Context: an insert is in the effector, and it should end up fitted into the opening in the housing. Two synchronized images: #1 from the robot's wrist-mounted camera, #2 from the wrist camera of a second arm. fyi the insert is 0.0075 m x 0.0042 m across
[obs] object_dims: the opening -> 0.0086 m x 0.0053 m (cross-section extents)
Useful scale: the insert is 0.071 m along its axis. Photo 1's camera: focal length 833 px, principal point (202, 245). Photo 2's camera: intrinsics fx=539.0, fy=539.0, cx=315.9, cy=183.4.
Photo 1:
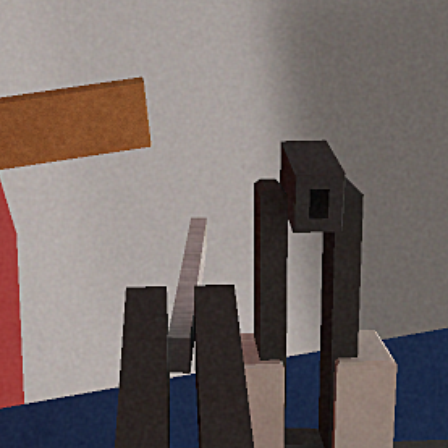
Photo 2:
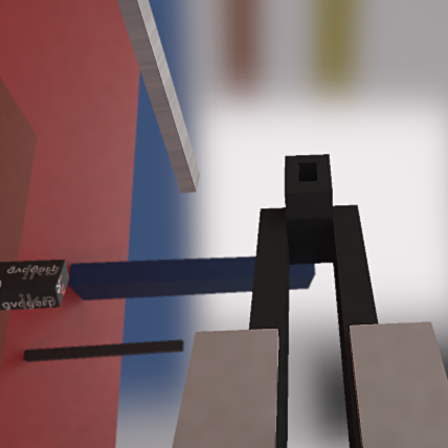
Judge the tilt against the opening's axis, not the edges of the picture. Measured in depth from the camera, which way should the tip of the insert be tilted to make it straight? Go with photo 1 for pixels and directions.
Toward the camera
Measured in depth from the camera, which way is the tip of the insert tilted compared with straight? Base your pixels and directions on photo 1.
Away from the camera
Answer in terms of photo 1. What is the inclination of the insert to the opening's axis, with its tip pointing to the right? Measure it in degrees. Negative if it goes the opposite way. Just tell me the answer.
4
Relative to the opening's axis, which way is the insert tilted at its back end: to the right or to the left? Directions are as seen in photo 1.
Left
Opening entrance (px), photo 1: (319, 204)
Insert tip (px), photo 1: (199, 230)
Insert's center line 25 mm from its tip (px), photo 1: (193, 265)
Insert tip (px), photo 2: (190, 184)
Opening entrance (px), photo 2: (307, 171)
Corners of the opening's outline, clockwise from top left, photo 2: (298, 162), (316, 162), (317, 181), (298, 181)
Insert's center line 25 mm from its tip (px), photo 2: (166, 105)
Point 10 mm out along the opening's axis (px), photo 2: (306, 144)
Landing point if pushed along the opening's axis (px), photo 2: (192, 190)
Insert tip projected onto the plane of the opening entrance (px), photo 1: (198, 227)
